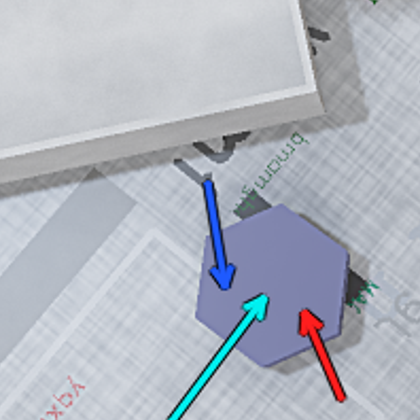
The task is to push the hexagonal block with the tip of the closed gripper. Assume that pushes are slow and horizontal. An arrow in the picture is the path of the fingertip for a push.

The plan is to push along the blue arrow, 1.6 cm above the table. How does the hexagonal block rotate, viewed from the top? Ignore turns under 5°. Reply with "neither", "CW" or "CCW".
CCW
